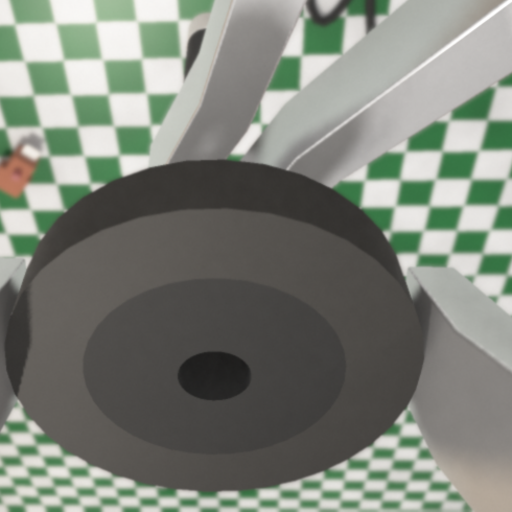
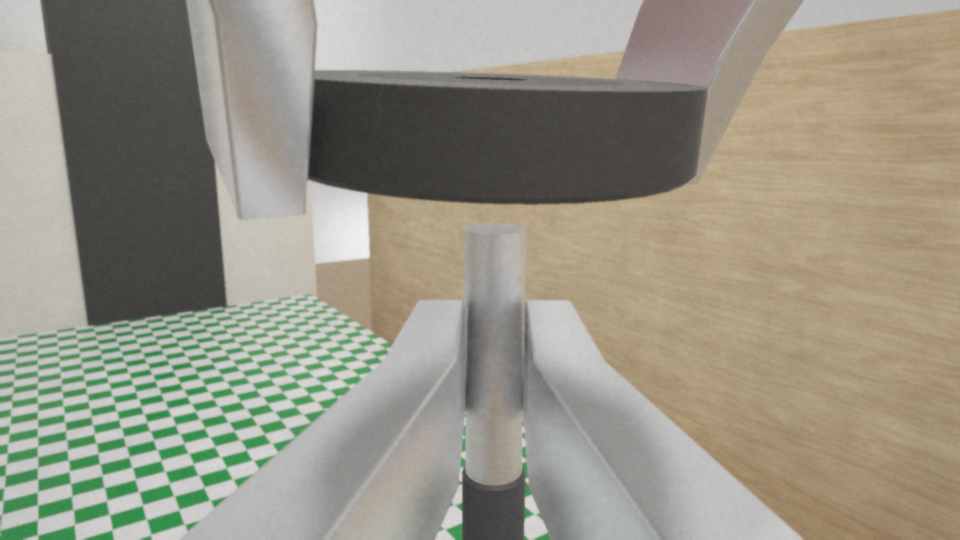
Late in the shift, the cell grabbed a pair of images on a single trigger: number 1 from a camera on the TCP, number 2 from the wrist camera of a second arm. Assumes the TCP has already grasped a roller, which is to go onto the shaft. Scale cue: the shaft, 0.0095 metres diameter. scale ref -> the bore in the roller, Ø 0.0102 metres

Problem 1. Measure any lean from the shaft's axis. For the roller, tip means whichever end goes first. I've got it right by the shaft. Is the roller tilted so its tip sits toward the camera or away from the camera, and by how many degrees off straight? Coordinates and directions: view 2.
Tip away from the camera, 4°
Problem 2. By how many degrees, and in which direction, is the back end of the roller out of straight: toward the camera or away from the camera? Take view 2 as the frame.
4°, toward the camera
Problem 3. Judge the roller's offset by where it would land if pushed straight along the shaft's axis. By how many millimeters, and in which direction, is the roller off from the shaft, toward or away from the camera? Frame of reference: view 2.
4.9 mm toward the camera
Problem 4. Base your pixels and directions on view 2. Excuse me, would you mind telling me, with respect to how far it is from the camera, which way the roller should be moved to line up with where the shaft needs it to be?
Farther from the camera
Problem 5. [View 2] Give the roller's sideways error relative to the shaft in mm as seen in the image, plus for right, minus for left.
-1.1 mm
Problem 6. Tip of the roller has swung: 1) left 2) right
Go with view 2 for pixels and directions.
1
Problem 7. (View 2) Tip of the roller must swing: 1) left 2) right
2
